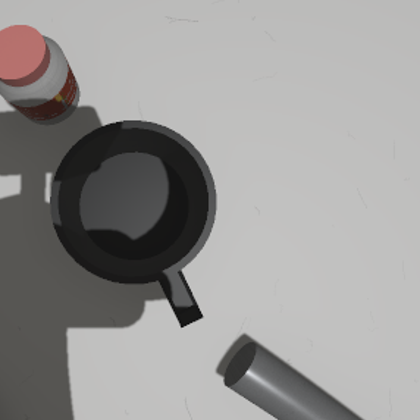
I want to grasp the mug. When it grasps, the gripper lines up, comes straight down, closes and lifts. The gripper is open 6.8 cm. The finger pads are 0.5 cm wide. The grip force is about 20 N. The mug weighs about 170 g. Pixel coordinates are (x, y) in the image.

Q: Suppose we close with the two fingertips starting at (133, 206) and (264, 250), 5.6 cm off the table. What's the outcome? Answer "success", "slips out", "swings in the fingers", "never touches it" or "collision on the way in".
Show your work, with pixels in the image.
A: Way in: clear.
The fingers overlap it by 2.1 cm from their tips.
Width at the pads: 0.3 cm
Once gripped, the pads press on it head-on.
Weight: about 170 g
Center of mass: (139, 214), 3.0 cm horizontally from the middle of where it's gripped
The pads can hold that.
Answer: success
